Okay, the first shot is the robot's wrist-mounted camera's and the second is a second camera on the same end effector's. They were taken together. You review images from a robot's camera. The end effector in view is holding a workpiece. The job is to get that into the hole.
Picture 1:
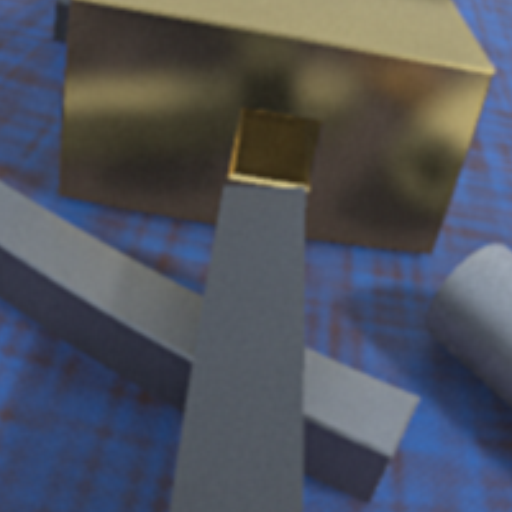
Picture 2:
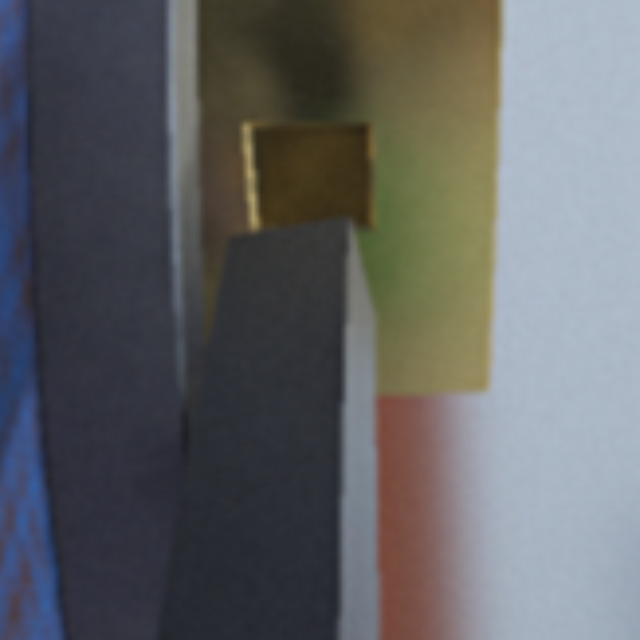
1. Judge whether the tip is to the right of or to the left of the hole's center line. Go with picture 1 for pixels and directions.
Left
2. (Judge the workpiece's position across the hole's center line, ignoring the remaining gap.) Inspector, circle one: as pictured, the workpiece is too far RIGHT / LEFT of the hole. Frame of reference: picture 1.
Left
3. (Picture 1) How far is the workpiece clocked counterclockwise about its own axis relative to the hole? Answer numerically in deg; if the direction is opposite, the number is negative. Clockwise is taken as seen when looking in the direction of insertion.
10.2
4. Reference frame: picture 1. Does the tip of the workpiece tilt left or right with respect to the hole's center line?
Right
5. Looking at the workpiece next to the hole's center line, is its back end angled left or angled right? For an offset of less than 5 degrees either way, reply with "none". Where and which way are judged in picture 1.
none
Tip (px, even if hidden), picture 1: [265, 216]
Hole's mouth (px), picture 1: [276, 150]
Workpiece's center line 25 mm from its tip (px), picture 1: [258, 296]
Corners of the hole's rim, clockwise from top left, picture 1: [244, 110], [322, 123], [306, 188], [232, 176]
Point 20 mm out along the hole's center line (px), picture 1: [275, 196]
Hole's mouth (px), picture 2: [311, 179]
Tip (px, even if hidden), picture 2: [303, 273]
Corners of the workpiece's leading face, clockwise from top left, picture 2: [237, 236], [344, 219], [367, 307], [264, 323]
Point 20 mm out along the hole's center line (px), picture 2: [306, 252]
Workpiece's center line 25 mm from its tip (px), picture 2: [293, 391]
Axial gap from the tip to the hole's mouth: 28.0 mm
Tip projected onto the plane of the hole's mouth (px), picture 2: [310, 168]
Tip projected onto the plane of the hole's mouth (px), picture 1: [267, 148]
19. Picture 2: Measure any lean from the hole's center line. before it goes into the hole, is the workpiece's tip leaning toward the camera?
no
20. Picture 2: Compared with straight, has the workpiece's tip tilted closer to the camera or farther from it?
Farther from the camera.
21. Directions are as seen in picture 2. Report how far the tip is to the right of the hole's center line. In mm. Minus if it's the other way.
-0.3
